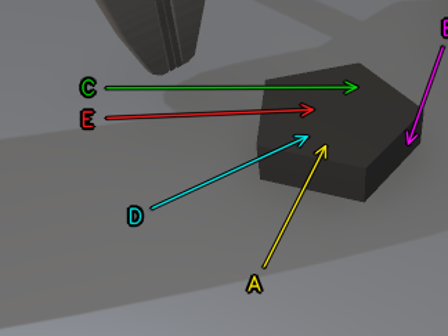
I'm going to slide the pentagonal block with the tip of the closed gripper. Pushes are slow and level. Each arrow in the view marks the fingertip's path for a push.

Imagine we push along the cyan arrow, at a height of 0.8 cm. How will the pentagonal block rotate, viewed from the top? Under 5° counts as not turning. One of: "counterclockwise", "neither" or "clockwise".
neither
